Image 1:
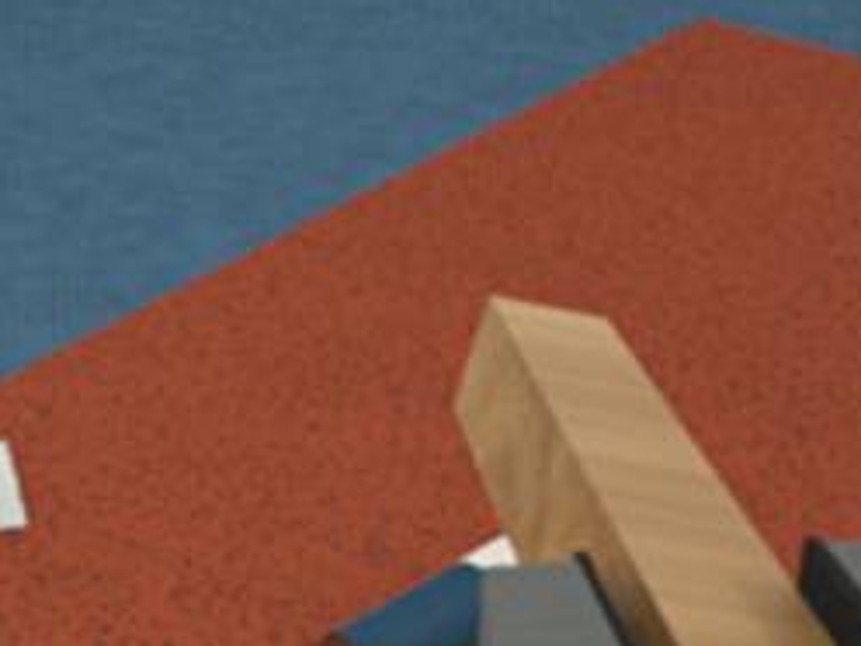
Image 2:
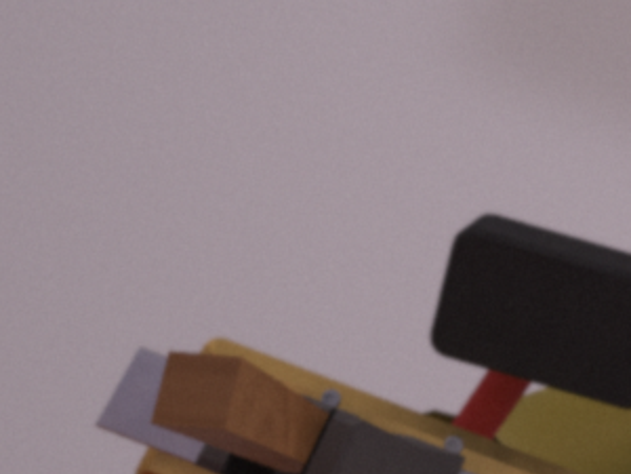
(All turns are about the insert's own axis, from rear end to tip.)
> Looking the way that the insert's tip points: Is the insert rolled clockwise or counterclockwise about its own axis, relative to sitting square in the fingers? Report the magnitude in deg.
16° clockwise
